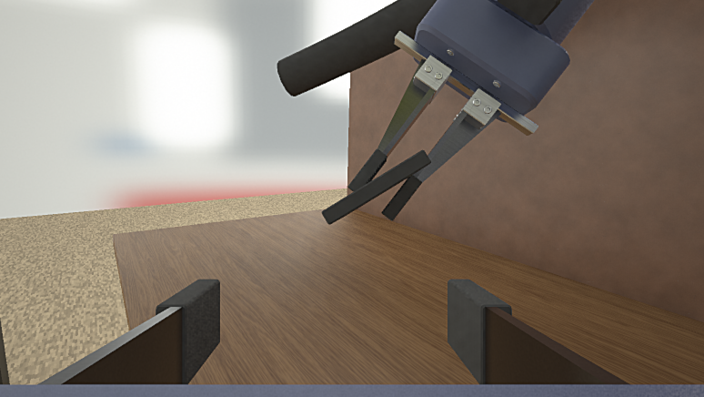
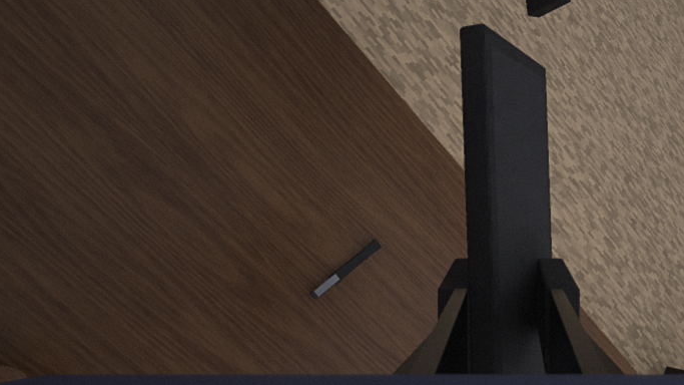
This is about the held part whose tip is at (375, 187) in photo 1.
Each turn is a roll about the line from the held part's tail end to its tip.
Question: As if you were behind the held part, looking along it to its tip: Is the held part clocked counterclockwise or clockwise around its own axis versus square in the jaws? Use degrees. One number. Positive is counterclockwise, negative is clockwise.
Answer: 21
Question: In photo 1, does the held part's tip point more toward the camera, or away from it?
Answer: Toward
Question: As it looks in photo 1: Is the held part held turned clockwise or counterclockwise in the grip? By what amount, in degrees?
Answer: 21 deg clockwise
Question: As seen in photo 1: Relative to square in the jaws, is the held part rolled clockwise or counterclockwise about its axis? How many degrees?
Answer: 21 deg clockwise
